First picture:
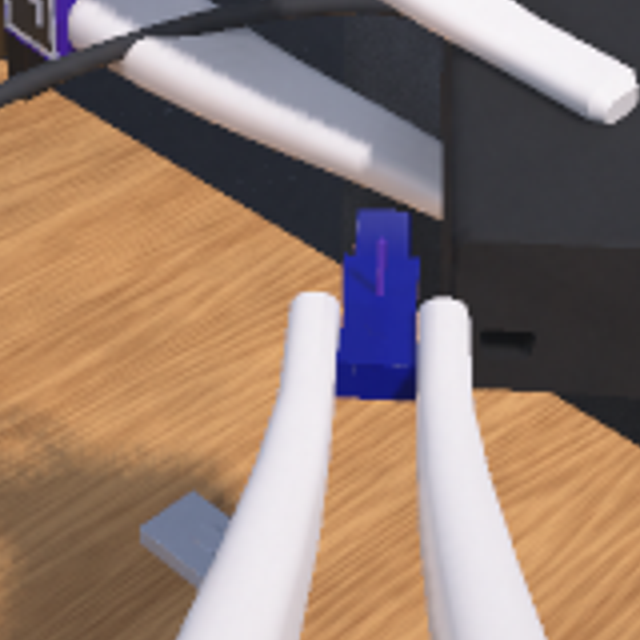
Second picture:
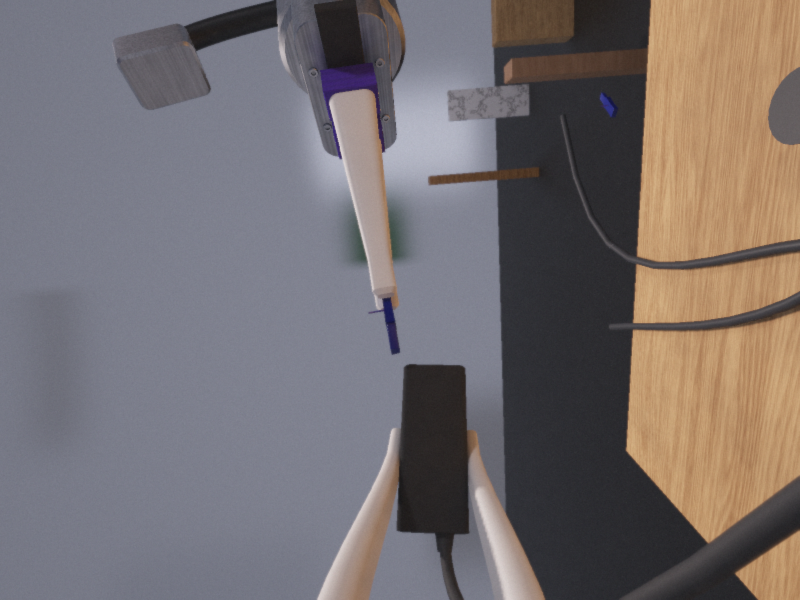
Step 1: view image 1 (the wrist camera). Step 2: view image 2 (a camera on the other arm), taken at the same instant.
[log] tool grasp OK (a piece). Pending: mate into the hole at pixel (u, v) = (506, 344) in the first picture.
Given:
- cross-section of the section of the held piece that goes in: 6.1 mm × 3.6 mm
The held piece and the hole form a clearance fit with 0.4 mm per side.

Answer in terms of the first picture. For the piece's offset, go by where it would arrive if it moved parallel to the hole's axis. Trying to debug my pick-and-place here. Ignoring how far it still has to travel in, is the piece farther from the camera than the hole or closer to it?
Closer

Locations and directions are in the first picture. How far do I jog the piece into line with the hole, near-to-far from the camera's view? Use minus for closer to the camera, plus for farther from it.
+20 mm

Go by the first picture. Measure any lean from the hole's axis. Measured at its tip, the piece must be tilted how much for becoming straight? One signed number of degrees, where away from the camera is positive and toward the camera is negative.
-12°

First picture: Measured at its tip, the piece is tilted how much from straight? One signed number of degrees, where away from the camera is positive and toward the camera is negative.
+12°
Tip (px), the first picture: x=382, y=223
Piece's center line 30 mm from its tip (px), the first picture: x=376, y=371
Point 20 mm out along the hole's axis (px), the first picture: x=514, y=475
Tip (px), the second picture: x=395, y=351
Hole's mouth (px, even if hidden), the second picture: x=444, y=370
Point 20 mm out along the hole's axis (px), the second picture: x=444, y=326
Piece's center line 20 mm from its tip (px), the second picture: x=387, y=306
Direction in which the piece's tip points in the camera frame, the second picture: [0.17, 0.87, -0.46]
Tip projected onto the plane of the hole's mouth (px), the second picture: x=395, y=355
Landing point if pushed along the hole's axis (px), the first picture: x=383, y=213

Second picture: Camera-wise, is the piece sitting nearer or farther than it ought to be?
nearer

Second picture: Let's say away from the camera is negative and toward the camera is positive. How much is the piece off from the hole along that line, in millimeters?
+15 mm
